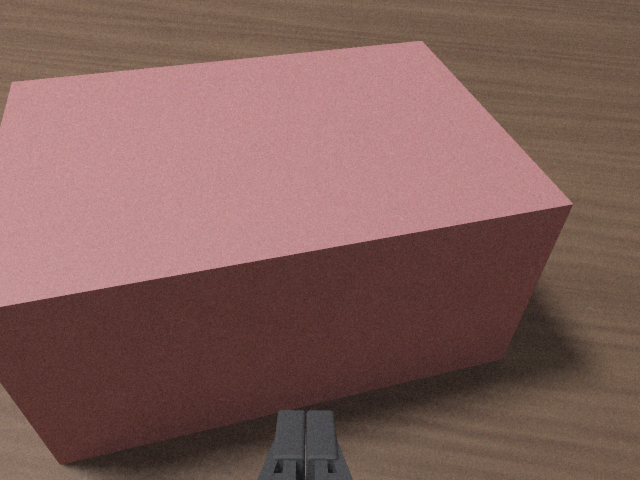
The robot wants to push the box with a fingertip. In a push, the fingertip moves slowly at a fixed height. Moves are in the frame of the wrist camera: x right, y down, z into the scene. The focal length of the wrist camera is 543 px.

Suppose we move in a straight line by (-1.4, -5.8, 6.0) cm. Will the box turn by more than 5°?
No

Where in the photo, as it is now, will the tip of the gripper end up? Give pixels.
(271, 204)
